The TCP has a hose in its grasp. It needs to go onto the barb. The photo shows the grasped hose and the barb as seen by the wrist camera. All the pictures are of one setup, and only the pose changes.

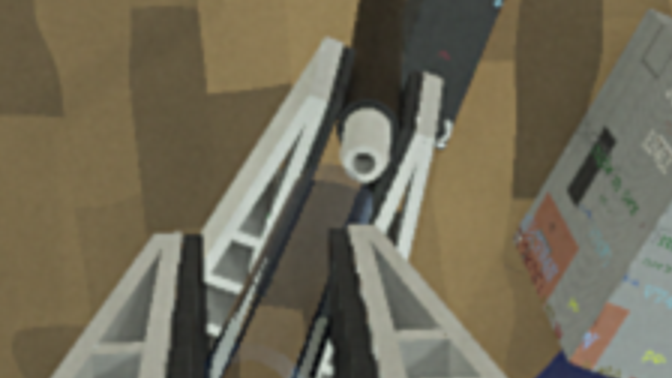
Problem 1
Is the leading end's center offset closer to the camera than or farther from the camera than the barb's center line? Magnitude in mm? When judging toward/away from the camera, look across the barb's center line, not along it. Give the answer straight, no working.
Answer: Farther, 1.3 mm
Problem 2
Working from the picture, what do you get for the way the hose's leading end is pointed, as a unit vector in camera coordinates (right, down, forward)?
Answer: [0.18, -0.36, 0.91]

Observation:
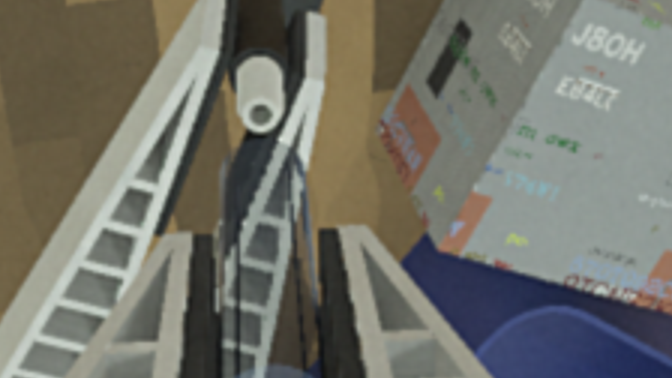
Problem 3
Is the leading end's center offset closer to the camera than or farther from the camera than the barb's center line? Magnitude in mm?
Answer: 0.0 mm
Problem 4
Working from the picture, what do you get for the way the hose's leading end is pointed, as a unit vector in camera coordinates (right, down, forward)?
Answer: [-0.04, -0.47, 0.88]
